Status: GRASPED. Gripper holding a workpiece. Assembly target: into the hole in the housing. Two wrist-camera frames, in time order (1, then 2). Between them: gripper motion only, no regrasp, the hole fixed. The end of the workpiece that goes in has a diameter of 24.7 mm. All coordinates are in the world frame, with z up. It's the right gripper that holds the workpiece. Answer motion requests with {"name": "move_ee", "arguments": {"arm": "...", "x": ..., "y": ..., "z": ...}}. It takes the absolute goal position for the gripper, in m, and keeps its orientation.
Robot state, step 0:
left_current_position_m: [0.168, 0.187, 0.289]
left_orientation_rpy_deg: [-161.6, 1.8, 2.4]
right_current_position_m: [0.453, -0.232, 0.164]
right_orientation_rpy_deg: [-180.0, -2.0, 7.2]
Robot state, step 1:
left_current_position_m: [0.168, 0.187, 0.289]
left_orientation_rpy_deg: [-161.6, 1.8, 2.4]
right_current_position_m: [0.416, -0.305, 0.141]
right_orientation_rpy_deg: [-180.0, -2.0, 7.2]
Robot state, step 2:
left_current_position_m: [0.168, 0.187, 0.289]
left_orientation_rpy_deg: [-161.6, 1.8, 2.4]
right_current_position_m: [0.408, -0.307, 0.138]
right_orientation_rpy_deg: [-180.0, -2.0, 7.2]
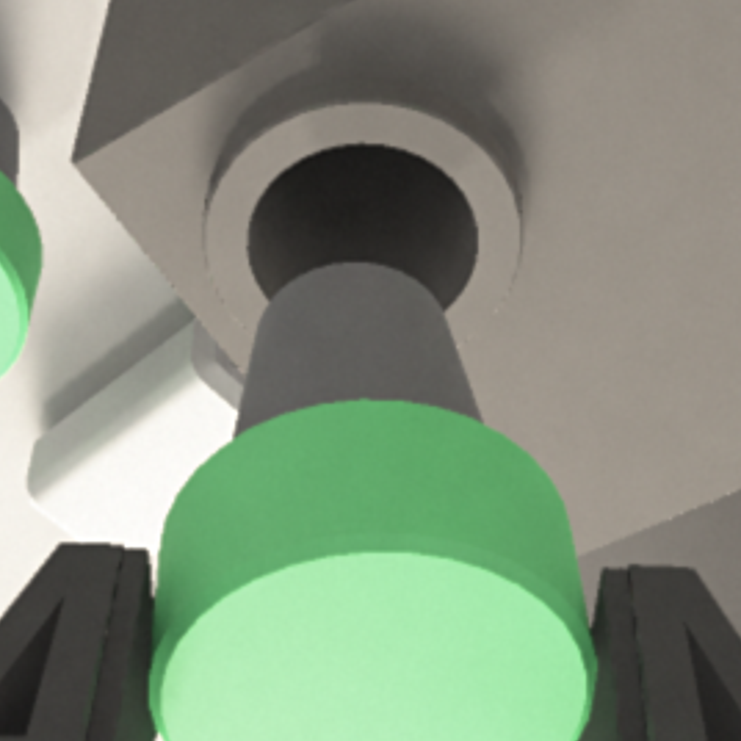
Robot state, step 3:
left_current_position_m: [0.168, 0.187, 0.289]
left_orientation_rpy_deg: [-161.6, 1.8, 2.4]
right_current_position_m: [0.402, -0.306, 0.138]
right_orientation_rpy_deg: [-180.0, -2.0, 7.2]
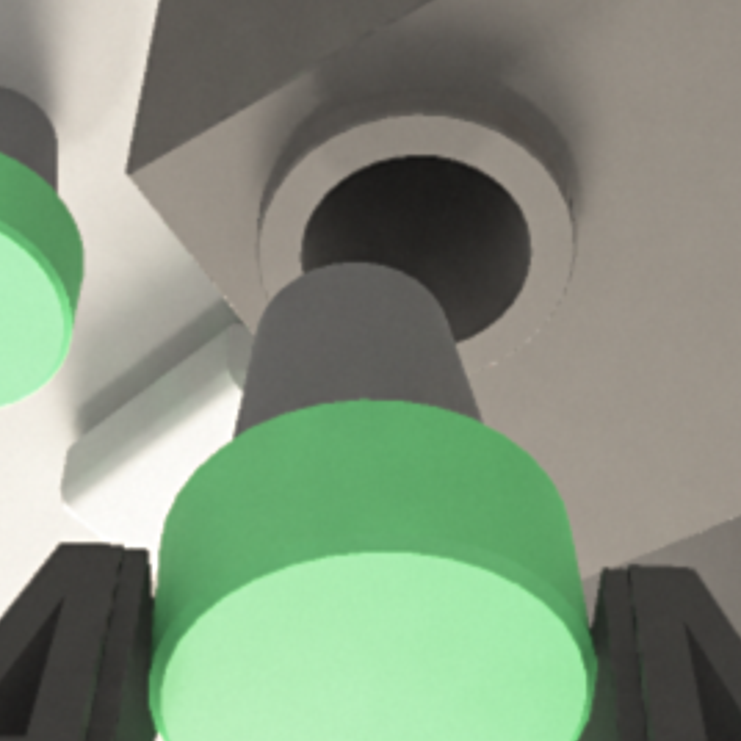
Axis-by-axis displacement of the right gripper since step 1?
[-0.014, -0.001, -0.003]

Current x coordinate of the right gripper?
0.402

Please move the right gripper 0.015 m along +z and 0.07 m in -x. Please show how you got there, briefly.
Now at [0.402, -0.306, 0.138]
Move by [-0.070, 0.000, 0.015]
x: 0.402 - 0.070 = 0.332
y: -0.306 + 0.000 = -0.306
z: 0.138 + 0.015 = 0.153
Final answer: {"name": "move_ee", "arguments": {"arm": "right", "x": 0.332, "y": -0.306, "z": 0.153}}
